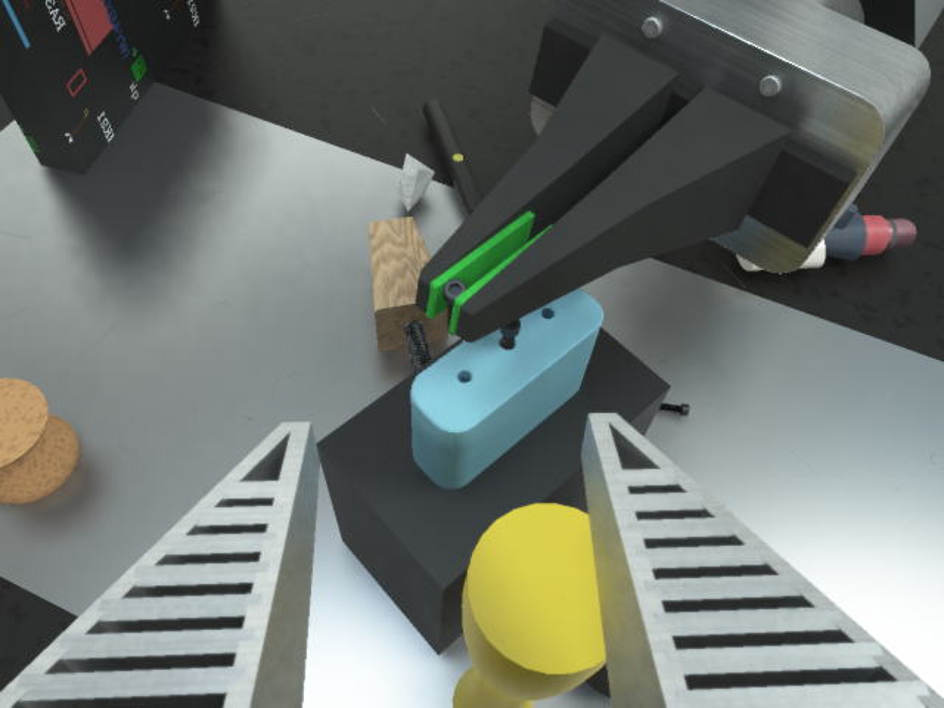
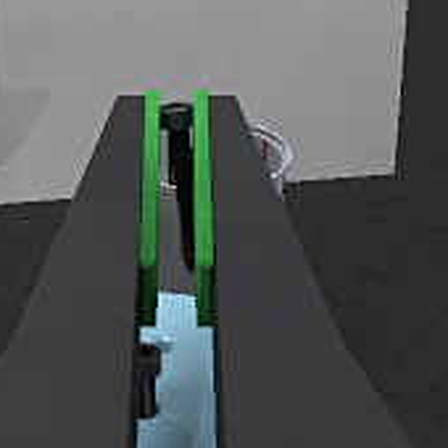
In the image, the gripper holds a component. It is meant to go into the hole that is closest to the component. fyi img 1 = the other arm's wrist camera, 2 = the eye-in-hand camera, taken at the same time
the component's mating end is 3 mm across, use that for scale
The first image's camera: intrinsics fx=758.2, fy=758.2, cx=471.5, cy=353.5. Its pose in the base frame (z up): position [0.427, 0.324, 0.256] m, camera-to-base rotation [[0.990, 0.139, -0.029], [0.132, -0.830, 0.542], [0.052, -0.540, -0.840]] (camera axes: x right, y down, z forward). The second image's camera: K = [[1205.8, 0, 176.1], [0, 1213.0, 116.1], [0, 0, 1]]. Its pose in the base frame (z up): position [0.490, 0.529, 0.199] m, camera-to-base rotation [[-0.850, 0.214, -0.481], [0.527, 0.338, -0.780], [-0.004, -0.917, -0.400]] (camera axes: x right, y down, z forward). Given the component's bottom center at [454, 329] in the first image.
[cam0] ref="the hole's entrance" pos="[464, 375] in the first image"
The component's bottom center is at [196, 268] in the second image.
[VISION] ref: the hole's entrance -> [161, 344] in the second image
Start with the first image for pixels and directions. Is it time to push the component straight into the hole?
Not yet. Tilt the component's upper end 13.3° away from the viewer, pivoting on its bottom. Move the component 2.9 mm to the right and 3.9 mm toward the viewer. Then guide it straight in.
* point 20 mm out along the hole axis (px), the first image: [468, 325]
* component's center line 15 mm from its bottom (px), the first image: [454, 302]
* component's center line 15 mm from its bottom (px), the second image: [181, 154]
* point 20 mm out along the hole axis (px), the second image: [159, 210]
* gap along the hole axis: 12.5 mm
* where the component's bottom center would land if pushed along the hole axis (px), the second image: [196, 350]
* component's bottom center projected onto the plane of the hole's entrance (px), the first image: [452, 360]
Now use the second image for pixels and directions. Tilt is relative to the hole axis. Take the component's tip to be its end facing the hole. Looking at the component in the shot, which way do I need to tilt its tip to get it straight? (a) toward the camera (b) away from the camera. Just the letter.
b
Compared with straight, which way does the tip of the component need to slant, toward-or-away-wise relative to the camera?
Away from the camera
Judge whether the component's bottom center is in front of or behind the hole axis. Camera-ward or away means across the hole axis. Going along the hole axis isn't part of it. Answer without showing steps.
in front
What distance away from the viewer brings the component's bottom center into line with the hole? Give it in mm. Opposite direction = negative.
1.4
